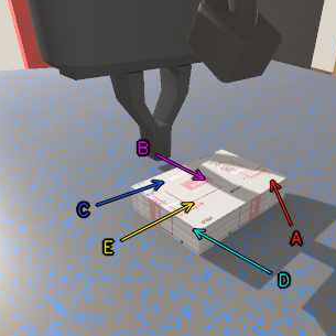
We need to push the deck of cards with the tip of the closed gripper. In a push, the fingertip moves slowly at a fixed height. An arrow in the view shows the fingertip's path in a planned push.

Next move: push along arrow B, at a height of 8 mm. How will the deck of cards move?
It slides, and turns clockwise by about 5° (seen from above).
